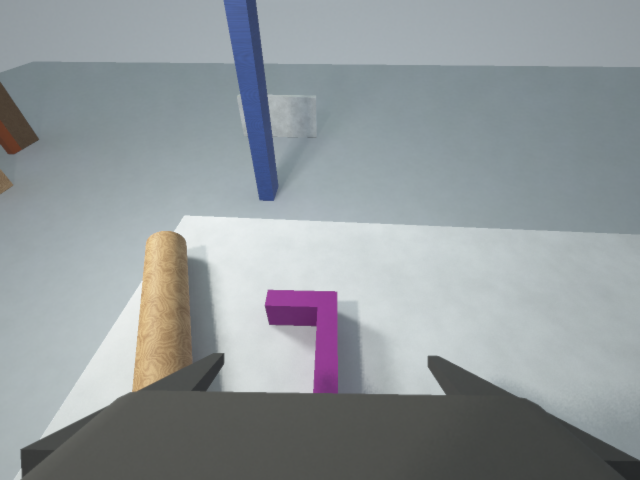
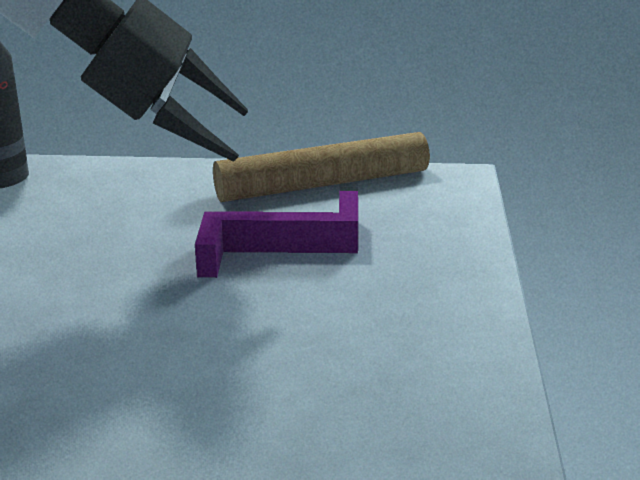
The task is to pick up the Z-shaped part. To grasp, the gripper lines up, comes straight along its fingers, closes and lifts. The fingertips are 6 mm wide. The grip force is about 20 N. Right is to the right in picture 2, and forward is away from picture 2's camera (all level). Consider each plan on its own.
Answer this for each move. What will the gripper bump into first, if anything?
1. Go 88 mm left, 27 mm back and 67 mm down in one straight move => Nothing
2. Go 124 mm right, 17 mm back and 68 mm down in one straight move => Nothing
